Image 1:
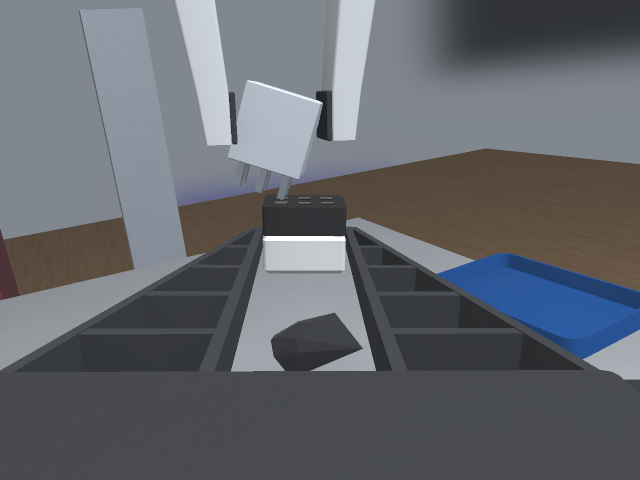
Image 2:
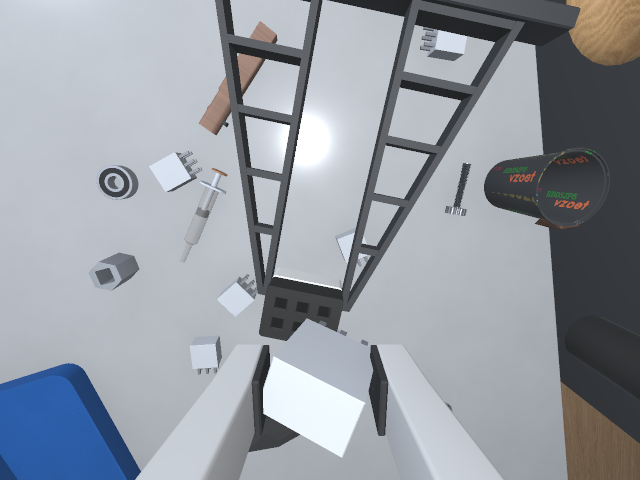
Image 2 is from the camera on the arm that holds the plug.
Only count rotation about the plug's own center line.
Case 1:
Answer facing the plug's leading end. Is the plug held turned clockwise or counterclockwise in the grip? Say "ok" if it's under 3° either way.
Counterclockwise
